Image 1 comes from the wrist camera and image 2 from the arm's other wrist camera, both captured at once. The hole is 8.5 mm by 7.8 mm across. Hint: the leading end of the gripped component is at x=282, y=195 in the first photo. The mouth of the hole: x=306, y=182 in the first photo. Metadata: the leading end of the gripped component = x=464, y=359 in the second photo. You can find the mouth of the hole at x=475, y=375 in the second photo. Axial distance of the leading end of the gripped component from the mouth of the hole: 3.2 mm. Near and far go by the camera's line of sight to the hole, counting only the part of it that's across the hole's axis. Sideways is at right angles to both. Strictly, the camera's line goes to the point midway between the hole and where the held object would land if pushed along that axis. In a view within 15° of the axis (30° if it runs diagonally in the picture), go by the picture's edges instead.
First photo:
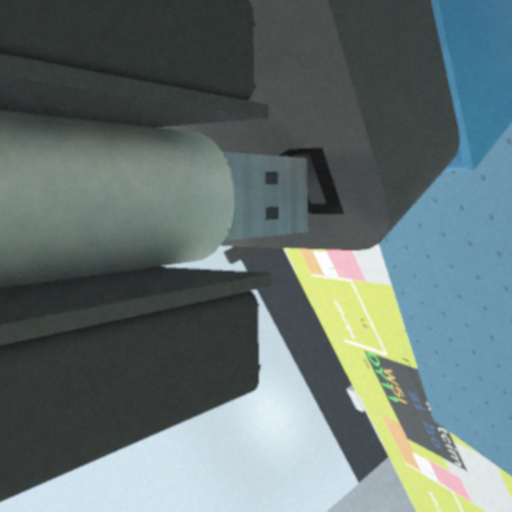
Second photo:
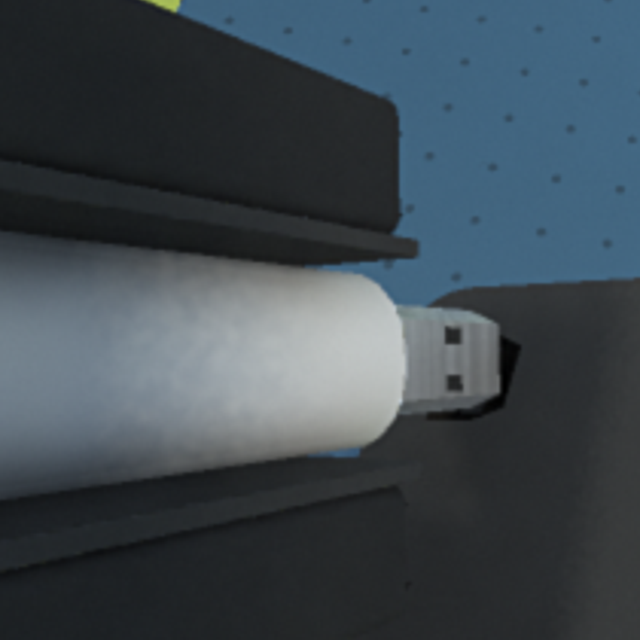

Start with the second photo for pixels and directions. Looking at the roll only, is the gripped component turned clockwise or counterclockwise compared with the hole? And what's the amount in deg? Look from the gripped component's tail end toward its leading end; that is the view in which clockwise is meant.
0°
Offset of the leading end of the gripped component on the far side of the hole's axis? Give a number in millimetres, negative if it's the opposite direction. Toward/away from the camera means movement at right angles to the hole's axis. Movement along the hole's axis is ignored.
-0.9
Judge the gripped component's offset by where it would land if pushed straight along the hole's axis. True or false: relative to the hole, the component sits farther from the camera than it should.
False
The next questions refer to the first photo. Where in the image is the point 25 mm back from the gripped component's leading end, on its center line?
x=42, y=198
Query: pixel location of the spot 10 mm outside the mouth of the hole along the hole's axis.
x=249, y=226
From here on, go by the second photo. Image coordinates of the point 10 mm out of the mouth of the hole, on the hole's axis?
x=401, y=318
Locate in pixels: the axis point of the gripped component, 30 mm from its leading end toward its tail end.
x=46, y=364
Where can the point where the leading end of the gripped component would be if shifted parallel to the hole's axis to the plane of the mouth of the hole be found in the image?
x=485, y=375
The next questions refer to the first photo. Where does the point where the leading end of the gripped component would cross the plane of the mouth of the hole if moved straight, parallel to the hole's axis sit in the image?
x=298, y=182
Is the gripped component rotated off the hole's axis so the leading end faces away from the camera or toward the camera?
Away
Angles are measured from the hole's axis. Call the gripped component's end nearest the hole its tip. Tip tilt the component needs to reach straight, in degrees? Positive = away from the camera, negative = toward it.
-14°
